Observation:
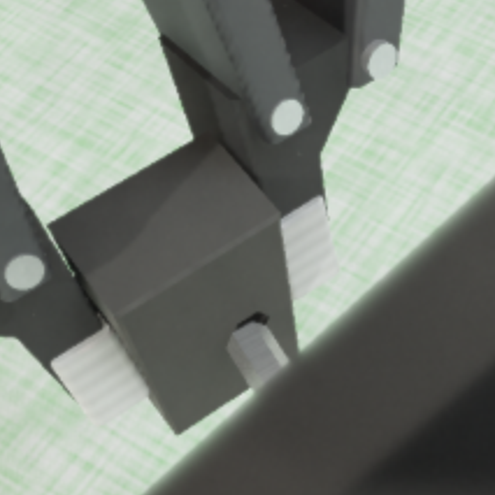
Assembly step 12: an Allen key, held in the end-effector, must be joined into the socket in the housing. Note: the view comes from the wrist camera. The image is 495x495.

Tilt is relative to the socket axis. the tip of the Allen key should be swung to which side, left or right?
left

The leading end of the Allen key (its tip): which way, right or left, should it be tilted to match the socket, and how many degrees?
Left, 6°

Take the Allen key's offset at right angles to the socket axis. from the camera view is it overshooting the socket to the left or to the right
to the left

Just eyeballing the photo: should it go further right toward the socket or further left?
It should go further right.

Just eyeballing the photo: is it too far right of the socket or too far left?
It's too far left.
